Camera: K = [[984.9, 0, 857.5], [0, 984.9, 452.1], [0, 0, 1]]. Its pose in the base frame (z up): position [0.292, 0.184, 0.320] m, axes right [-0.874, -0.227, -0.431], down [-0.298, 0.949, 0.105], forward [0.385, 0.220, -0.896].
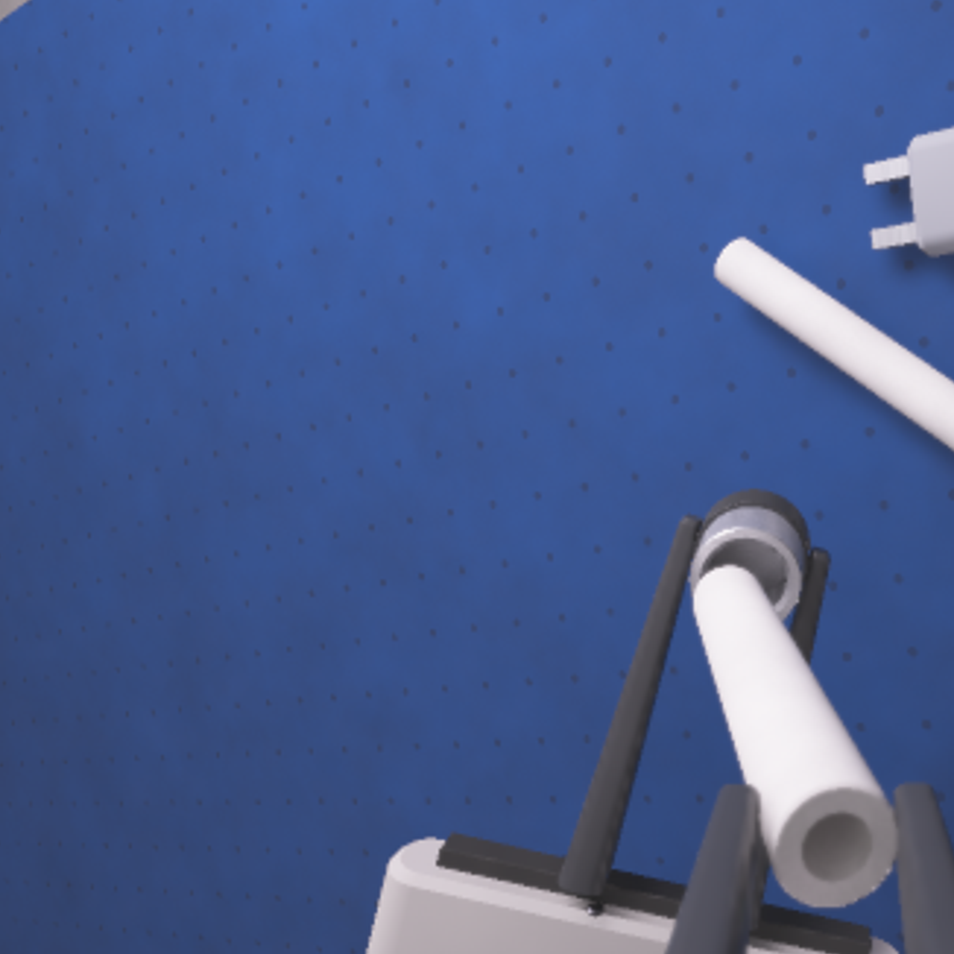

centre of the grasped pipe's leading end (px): (728, 600)
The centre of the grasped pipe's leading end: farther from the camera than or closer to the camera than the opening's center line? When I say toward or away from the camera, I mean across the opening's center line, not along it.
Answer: farther
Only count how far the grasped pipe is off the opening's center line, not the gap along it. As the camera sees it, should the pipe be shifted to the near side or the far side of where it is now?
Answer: the near side
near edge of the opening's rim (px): (755, 544)
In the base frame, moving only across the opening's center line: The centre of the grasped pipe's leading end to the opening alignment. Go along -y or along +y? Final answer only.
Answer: -y
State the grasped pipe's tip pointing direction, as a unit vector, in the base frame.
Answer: [0.62, 0.15, -0.77]
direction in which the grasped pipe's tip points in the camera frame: [-0.24, -0.12, 0.96]
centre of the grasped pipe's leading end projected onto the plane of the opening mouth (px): (729, 597)
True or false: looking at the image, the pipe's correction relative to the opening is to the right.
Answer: True
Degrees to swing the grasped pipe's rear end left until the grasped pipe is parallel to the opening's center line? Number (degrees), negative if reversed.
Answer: +11
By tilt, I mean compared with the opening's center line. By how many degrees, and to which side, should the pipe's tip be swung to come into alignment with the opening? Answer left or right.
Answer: 11 degrees, right
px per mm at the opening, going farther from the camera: 3.6
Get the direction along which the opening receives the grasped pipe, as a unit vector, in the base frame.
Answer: [0.47, 0.00, -0.88]
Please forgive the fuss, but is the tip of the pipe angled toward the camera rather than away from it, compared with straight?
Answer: No
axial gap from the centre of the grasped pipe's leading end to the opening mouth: 2.4 mm
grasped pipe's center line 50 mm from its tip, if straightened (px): (704, 689)
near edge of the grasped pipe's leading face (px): (735, 567)
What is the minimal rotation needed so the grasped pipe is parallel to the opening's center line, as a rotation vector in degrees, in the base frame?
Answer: [-8, 11, -4]
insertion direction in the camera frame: [-0.03, -0.23, 0.97]
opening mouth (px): (745, 581)
